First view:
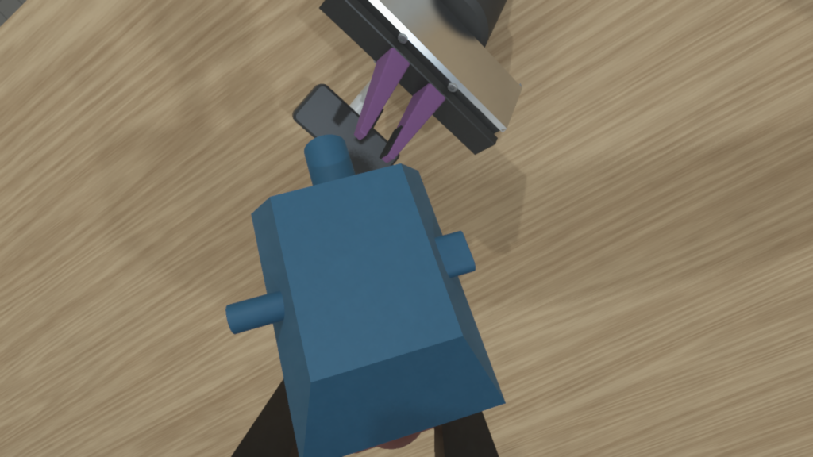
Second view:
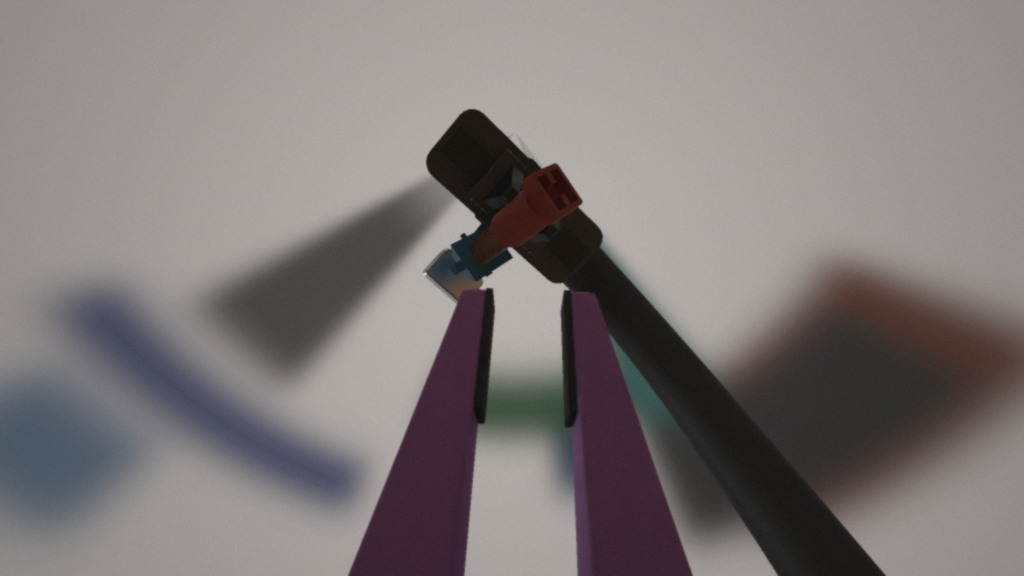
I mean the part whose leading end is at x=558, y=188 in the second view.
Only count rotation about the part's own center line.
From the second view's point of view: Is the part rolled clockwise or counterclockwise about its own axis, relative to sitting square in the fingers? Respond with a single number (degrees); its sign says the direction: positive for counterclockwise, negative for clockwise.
-19
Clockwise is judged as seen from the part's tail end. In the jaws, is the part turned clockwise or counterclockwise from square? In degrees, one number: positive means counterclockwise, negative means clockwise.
19
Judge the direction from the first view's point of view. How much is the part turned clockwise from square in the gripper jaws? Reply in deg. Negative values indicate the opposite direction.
-19
